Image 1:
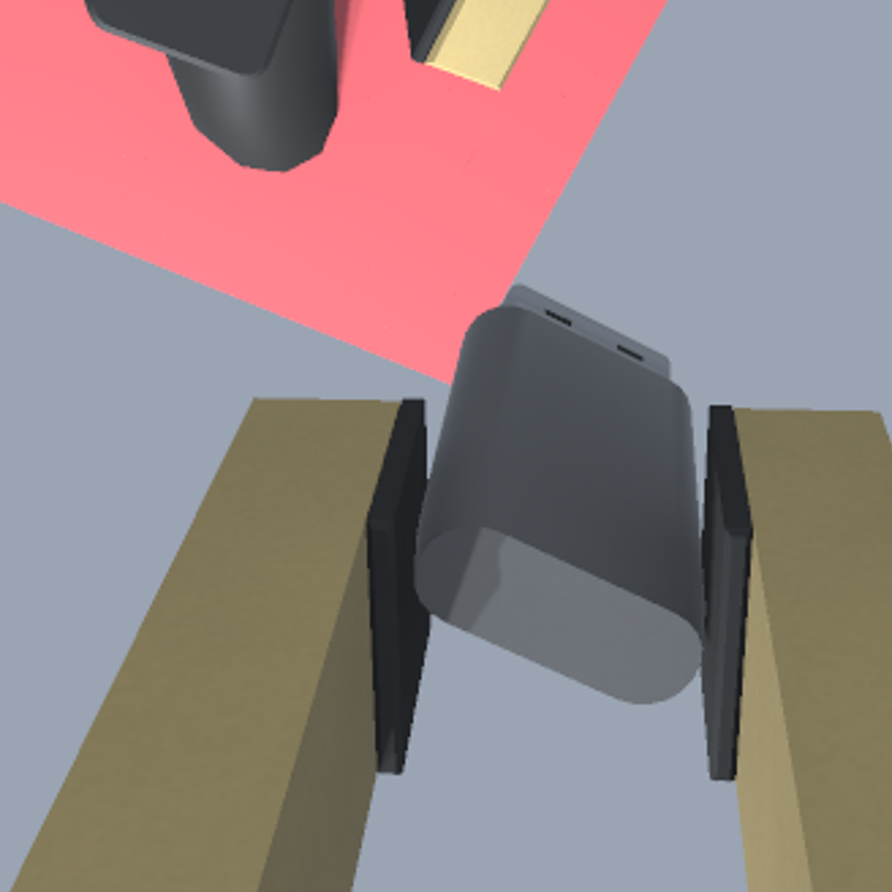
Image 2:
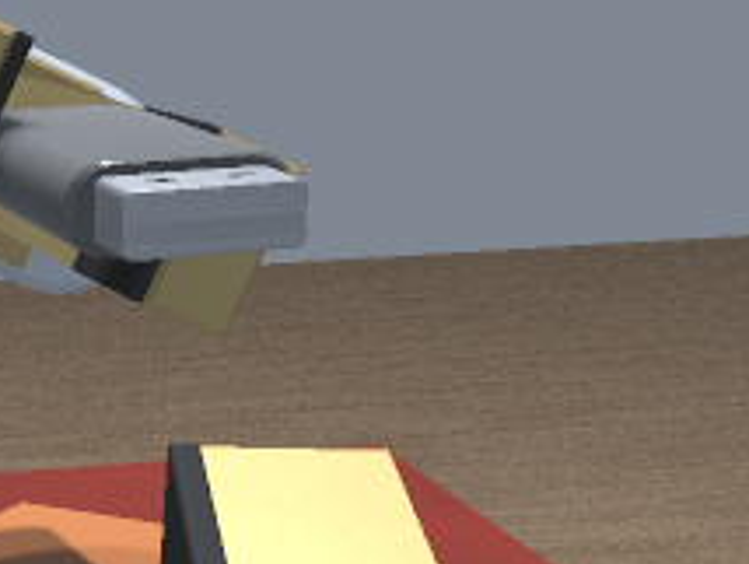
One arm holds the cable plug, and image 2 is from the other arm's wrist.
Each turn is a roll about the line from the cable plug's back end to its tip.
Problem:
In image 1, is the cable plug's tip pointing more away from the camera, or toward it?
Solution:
away
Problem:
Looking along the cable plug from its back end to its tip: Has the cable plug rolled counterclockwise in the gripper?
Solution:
no
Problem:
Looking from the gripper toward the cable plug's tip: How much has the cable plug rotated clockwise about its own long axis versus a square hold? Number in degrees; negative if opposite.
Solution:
27
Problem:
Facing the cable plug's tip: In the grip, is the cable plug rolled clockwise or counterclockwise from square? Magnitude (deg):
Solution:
counterclockwise, 27°
